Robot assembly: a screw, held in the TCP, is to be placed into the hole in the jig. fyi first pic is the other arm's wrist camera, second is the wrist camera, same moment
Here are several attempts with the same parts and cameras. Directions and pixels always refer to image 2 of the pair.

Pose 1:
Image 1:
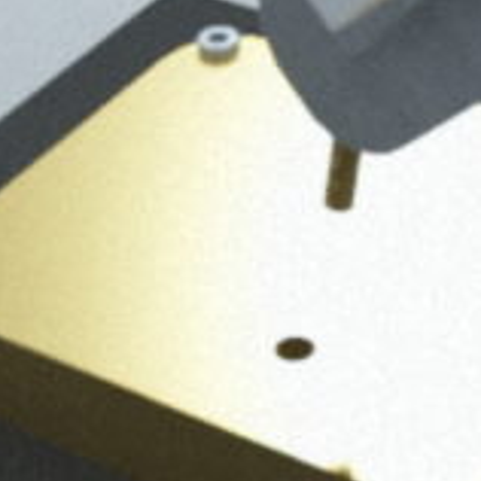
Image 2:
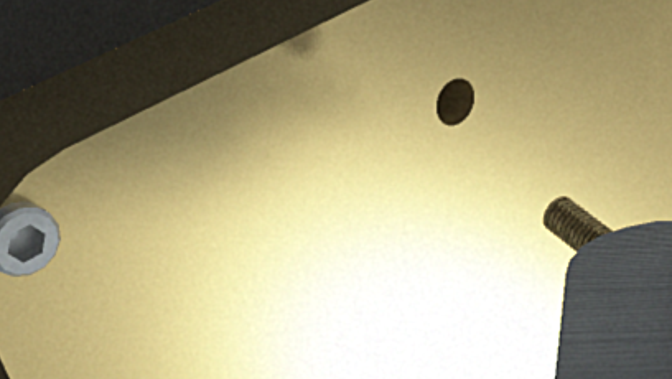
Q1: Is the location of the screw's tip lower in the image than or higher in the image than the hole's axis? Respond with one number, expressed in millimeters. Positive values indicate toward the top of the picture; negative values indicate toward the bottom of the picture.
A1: -6.3
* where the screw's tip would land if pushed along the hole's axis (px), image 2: [438, 157]
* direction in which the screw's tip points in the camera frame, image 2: [-0.62, -0.47, 0.64]

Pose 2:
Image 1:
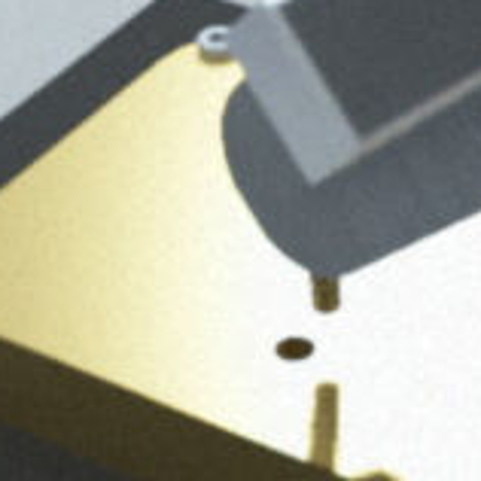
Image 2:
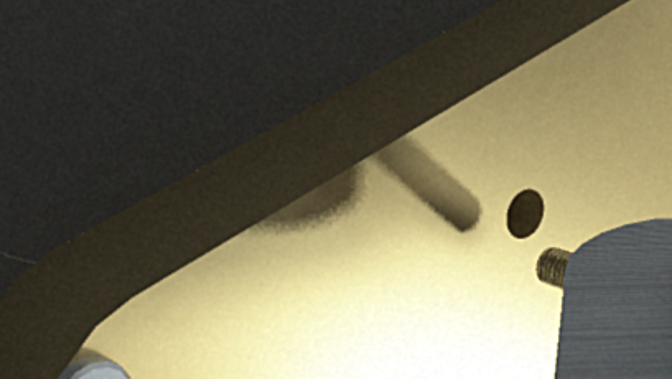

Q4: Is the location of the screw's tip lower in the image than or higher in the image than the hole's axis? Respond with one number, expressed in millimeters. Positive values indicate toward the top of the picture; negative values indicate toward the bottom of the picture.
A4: -4.1

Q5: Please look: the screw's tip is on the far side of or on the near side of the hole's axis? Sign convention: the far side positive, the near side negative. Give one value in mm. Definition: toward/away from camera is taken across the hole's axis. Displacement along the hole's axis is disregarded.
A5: -0.5
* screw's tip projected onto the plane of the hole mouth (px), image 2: [508, 249]
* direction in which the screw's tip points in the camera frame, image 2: [-0.67, -0.19, 0.72]
